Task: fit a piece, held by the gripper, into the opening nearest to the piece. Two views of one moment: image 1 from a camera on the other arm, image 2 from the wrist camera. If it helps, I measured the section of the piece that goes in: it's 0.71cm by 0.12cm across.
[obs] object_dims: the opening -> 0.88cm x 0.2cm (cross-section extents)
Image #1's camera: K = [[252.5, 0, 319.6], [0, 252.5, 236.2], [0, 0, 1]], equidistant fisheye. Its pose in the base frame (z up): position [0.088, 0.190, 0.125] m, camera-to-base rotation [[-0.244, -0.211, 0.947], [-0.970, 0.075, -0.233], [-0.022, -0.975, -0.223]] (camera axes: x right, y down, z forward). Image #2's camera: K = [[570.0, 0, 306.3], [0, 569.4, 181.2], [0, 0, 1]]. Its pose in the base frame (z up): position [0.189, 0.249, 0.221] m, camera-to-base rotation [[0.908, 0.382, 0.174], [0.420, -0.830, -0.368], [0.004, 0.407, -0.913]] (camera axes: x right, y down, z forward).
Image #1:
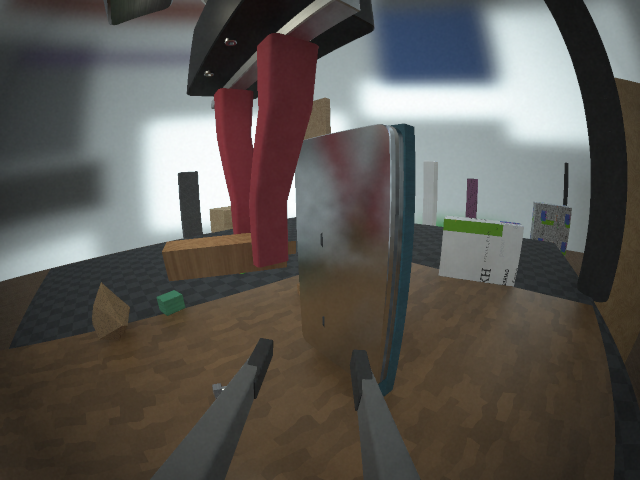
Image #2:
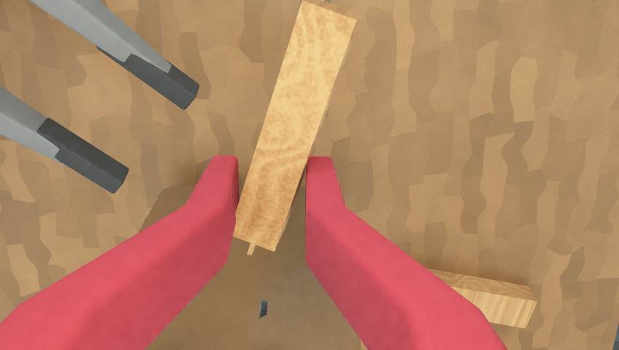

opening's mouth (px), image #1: [321, 239]
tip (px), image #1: [295, 246]
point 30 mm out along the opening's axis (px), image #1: [273, 249]
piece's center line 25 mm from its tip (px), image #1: [246, 252]
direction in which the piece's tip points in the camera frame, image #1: [0.94, -0.10, 0.34]
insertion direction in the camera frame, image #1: [0.79, -0.15, 0.60]
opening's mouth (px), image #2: [263, 308]
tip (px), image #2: [252, 249]
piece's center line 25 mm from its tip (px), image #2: [280, 165]
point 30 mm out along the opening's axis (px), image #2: [261, 210]
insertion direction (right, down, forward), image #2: [-0.02, 0.91, 0.41]
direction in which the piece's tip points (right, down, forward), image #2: [-0.31, 0.87, 0.38]
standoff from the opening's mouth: 18.6 mm
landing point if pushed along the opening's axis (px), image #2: [253, 308]
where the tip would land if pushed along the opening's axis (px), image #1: [324, 240]
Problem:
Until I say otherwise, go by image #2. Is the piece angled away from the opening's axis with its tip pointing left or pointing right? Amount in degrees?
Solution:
17° left
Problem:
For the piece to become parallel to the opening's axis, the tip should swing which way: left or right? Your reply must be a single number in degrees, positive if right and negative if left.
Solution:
17
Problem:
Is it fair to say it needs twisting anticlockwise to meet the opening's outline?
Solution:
Yes
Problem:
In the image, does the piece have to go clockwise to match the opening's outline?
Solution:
No.
